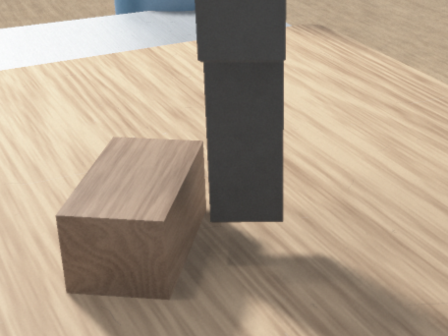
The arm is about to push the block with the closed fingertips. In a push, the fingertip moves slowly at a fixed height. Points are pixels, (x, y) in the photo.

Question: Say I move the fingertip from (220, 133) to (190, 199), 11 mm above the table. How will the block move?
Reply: It slides, and turns clockwise by about 5° (seen from above).
